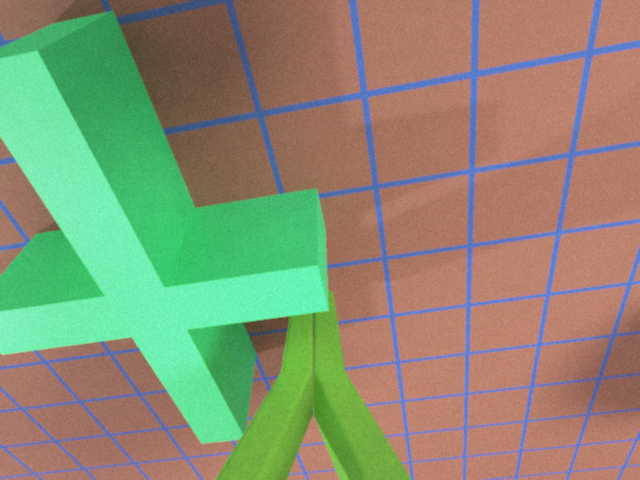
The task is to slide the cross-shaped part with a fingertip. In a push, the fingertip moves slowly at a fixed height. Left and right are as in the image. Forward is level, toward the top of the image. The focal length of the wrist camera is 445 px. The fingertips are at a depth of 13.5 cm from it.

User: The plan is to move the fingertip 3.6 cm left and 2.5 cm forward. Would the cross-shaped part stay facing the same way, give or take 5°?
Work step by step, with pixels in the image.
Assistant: The push goes from (313, 315) to (178, 252).
In the image, it goes mostly left.
The center of mass is at (165, 267).
The push's line passes above the center of mass.
Pushing left, above the center of mass, turns it counterclockwise.
Answer: No.

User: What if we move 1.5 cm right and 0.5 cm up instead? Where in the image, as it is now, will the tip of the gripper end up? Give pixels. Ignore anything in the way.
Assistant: (363, 326)

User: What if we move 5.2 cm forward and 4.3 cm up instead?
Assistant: (310, 289)

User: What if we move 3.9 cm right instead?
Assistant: (440, 314)

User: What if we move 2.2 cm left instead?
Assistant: (240, 316)

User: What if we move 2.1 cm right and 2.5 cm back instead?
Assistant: (377, 366)

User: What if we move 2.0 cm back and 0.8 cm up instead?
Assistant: (313, 379)
